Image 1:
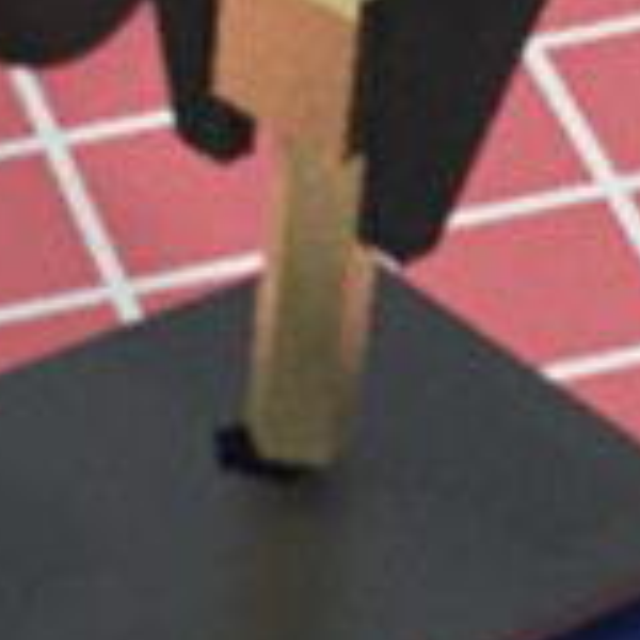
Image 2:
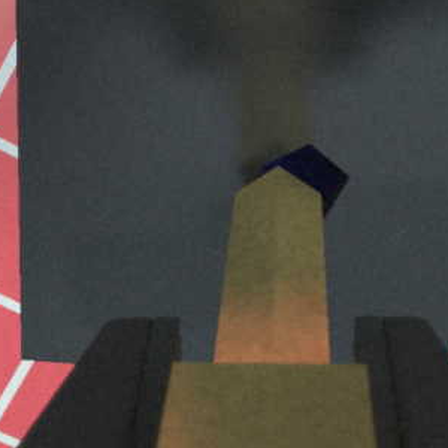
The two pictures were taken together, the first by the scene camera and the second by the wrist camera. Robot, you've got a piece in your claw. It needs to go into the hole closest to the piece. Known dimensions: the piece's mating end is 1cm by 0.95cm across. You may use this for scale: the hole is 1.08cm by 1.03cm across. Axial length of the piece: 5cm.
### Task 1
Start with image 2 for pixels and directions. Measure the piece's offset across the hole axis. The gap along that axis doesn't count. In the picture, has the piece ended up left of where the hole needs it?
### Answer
Yes
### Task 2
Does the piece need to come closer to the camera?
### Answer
Yes.
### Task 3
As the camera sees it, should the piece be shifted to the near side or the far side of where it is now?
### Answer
the near side
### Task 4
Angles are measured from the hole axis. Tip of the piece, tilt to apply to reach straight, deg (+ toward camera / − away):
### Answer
2°
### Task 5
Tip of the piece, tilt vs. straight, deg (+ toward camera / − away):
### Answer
-2°
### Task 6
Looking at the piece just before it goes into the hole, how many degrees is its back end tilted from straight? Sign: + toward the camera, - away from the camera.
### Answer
+2°
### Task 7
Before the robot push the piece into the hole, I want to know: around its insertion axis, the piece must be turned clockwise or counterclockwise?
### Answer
Clockwise
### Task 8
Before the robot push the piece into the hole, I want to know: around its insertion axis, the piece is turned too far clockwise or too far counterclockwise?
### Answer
Too far counterclockwise
